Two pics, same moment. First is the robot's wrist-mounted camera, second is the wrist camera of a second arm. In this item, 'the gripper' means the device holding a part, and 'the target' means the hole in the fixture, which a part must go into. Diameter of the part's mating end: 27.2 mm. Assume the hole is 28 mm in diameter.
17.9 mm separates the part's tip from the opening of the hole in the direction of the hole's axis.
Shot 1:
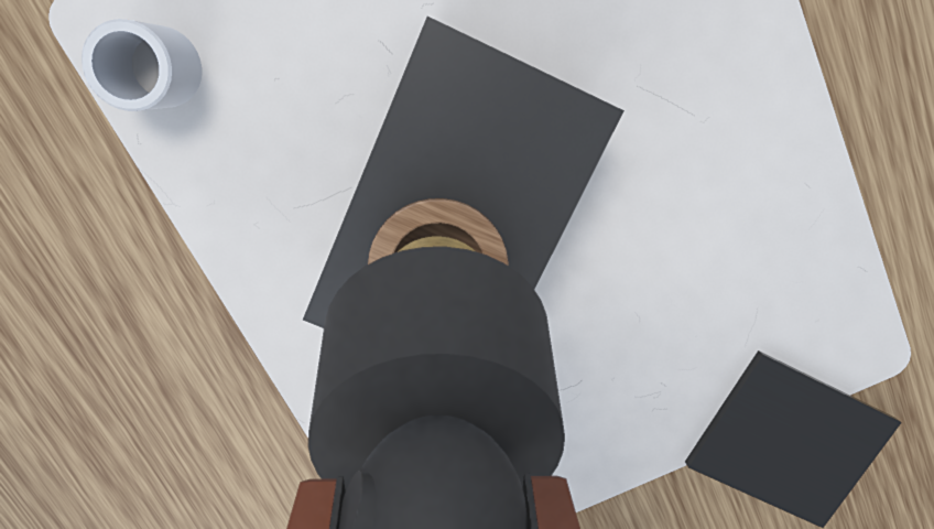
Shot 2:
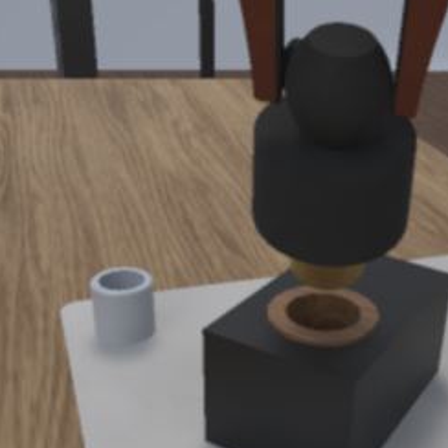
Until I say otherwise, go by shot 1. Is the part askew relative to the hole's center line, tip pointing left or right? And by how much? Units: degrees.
Left, 2°

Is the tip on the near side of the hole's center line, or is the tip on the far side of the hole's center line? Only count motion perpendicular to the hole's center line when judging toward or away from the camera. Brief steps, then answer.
Shot 1: tip at (436, 277), hole at (438, 269)
Shot 2: tip at (327, 264), hole at (323, 310)
Let g be the gap along the axis, d the offset away from shot 1's camera, and s the offset to the right in shot 1
s ≈ -0.3 mm
In shot 1 it looks 2.1 mm out along the axis: 0.28 g + 0.96 d = 2.1
In shot 2 it looks 17.0 mm out along the axis: 0.87 g - 0.49 d - 0.05 s = 17.0
Solving: g = 17.8 mm, d = -3.0 mm
Answer: Near side

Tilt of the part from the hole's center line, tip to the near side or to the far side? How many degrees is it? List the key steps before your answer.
Tip at (436, 277)
50 mm back along its center line: (437, 419)
If it were straight, that would be at (432, 351)
The difference has a component of 73.1 px to the far side
At about 4.54 px/mm, that's 73.1 / 4.54 = 16.1 mm
Its rear end leans asin(16.1 / 50) = 19° that way, so its tip points to the near side
Answer: Near side, 19°
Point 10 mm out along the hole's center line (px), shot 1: (437, 279)
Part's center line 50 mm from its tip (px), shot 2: (334, 152)
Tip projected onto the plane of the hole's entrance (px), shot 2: (324, 306)
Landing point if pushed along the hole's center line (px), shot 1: (438, 259)
